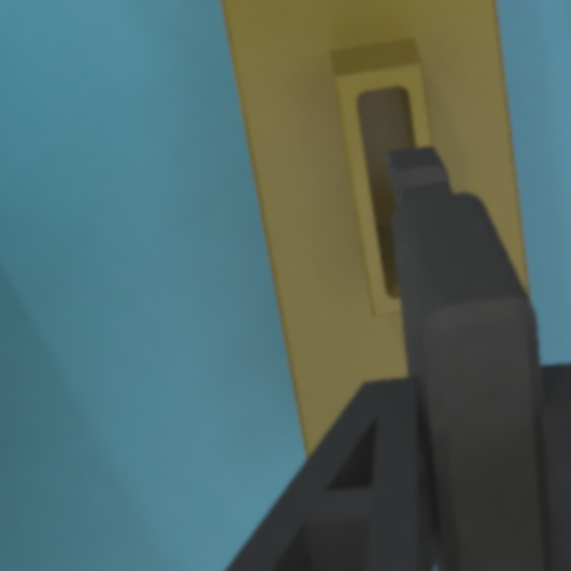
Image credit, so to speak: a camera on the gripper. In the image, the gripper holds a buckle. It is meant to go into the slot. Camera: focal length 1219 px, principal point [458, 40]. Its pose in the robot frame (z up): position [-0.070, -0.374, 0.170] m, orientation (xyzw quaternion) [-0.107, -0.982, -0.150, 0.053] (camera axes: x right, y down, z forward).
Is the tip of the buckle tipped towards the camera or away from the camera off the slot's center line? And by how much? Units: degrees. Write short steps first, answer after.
If it were straight, the buckle would be seen about 27° from end-on
It's seen about 25° from end-on
Its rear end leans 27 - 25 = 2° towards the camera, so its tip points away from the camera
Answer: away, 2°

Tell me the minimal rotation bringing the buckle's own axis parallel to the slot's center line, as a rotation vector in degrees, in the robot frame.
[-2, 2, 0]

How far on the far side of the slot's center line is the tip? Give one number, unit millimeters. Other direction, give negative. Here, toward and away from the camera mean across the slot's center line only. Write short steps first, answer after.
Tip at [420, 254], slot at [397, 195]
Gap along the axis ≈ 19.6 mm
Pushed straight in, it lands at [403, 179]
Its miss has a component of 13.8 px towards the camera
Scale that way ≈ 7.82 px/mm
Offset = 13.8 / 7.82 = 1.8 mm
Answer: -1.8

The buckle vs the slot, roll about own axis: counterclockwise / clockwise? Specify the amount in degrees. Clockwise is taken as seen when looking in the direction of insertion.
clockwise, 3°

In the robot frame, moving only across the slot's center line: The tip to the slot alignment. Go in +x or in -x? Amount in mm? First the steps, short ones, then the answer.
Move right ≈ -1.1 mm, along [-1.00, 0.01, 0.00]
Move away from the camera ≈ 1.8 mm, along [0.01, 1.00, 0.00]
x: -1.1 × -1.0 + 1.8 × 0.01 = 1.1 mm
Answer: +x, 1.1 mm

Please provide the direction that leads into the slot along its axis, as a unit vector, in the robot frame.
[0.00, 0.00, -1.00]

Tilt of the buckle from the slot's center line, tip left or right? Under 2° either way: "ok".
ok

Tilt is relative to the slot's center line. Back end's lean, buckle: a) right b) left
a
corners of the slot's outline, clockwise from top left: [354, 92], [407, 83], [437, 292], [386, 300]
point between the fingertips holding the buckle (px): [481, 446]
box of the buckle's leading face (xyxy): [386, 144, 453, 359]
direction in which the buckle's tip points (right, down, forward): [-0.16, -0.24, 0.96]
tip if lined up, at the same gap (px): [413, 272]
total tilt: 3°
